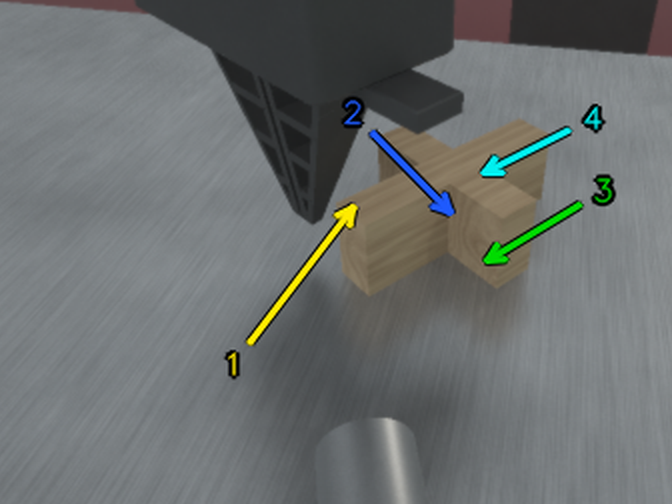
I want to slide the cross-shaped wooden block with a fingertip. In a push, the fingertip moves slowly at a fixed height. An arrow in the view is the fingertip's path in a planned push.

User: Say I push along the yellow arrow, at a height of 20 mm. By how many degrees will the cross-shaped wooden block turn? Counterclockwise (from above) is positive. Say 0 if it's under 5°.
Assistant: -8
